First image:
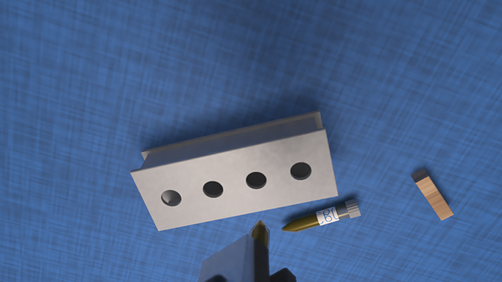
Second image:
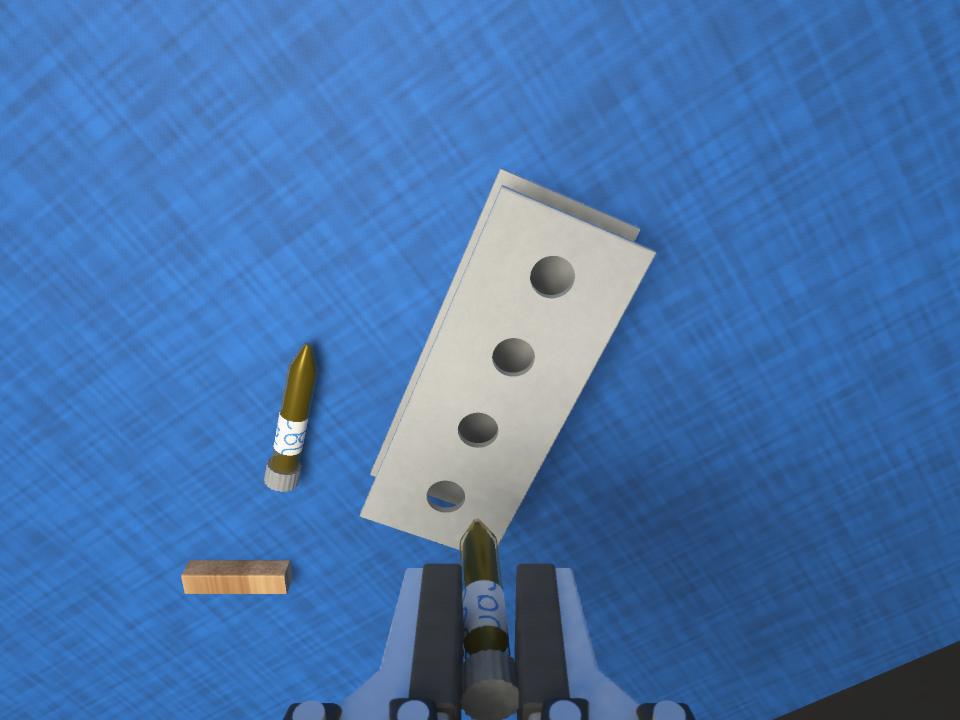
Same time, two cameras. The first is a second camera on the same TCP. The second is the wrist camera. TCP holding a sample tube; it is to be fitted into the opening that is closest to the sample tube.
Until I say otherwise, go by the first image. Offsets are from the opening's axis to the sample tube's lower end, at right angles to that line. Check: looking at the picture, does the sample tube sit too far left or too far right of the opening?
Too far right
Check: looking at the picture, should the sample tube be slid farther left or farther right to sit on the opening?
Farther left
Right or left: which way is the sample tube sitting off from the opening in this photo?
right
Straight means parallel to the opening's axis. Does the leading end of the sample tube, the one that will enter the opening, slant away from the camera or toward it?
away
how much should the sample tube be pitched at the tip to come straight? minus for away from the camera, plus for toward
+3°
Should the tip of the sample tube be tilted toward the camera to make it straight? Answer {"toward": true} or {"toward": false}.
{"toward": true}
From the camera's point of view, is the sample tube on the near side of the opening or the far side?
The near side.
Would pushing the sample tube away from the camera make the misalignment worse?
No
